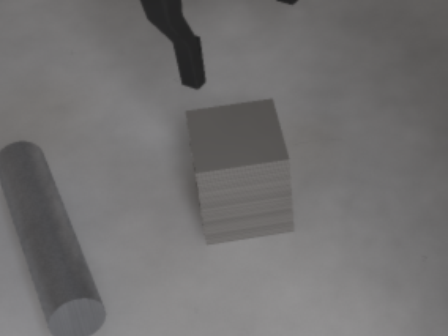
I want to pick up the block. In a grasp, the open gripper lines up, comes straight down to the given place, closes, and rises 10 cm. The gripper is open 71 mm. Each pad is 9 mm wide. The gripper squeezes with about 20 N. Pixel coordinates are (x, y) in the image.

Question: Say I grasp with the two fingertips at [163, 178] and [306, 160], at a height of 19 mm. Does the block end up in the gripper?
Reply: Yes.
